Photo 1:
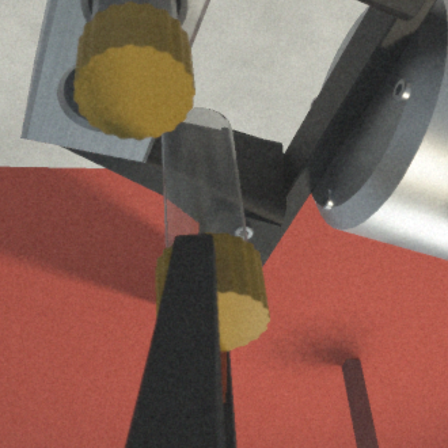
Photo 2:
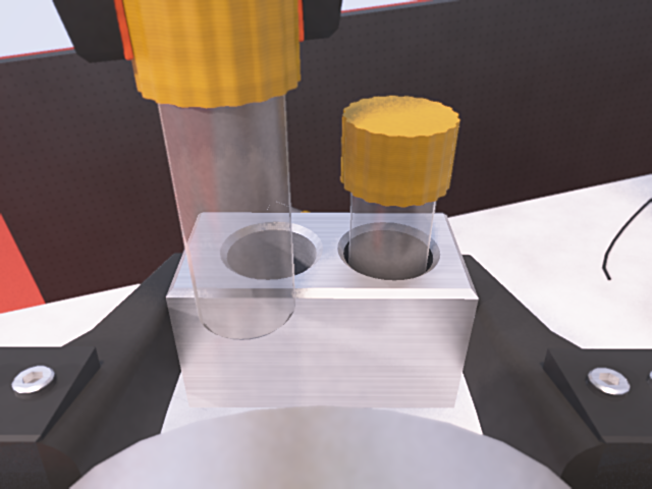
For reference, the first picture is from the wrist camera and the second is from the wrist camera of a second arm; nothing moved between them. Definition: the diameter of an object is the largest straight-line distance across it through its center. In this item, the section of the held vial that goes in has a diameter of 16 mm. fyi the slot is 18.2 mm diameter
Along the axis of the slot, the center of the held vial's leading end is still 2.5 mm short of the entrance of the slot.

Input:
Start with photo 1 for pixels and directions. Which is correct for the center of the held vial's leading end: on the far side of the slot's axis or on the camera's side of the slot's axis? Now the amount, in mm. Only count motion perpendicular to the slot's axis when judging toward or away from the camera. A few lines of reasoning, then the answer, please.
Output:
Photo 1: tip at (196, 131), slot at (106, 96)
Photo 2: tip at (247, 309), slot at (271, 248)
Let g be the gap along the axis, d the offset away from photo 1's camera, and s the offset to the right in photo 1
s ≈ 19.8 mm
In photo 1 it looks 6.5 mm out along the axis: 0.62 g + 0.78 d - 0.08 s = 6.5
In photo 2 it looks -9.8 mm out along the axis: 0.83 g - 0.11 d - 0.55 s = -9.8
Solving: g = 2.4 mm, d = 8.4 mm
Answer: Far side, 8.4 mm

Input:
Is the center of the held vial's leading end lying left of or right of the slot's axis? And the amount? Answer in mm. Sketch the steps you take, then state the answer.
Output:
Tip at (196, 131), slot at (106, 96)
Gap along the axis ≈ 2.5 mm
Pushed straight in, it lands at (196, 124)
Its miss has a component of 89.2 px right
Scale that way ≈ 4.5 px/mm
Offset = 89.2 / 4.5 = 19.8 mm
Answer: Right, 19.8 mm

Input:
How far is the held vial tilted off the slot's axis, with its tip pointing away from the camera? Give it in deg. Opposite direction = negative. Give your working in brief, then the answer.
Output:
Tip at (196, 131)
20 mm back along its center line: (202, 196)
If it were straight, that would be at (203, 195)
The difference has a component of 0.8 px away from the camera
At about 3.31 px/mm, that's 0.8 / 3.31 = 0.2 mm
Its back end leans asin(0.2 / 20) = 1° that way, so its tip points towards the camera
Answer: -1
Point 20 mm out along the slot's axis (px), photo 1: (103, 160)
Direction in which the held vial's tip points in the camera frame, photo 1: [-0.09, -0.72, 0.69]
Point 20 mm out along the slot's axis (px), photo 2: (266, 157)
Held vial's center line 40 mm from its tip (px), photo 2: (218, 61)
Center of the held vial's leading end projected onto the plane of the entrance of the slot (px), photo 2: (248, 320)
